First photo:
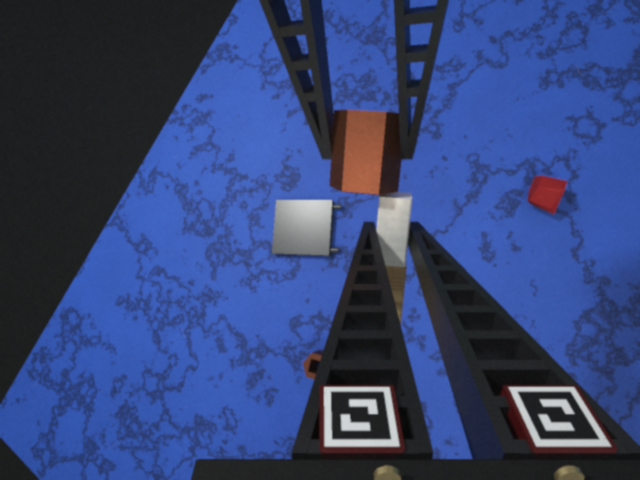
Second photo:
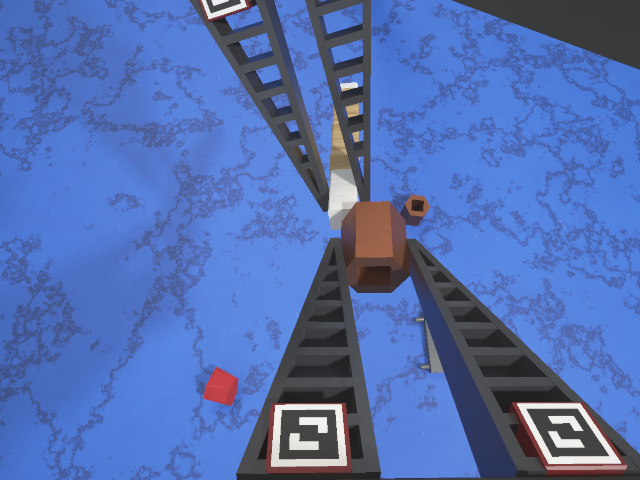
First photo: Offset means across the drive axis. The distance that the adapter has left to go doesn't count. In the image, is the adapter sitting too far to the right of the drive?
No
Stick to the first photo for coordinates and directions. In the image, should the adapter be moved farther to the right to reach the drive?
Yes
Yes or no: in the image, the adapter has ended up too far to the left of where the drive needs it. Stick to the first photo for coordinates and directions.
Yes
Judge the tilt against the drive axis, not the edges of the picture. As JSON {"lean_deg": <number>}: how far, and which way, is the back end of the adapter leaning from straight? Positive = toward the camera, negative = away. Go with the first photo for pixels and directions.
{"lean_deg": -2}
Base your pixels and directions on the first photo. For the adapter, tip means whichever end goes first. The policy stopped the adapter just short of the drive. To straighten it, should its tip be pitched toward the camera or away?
Its tip should be pitched away from the camera.
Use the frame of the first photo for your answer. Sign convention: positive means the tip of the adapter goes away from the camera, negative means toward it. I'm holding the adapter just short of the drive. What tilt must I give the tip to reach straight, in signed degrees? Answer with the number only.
2
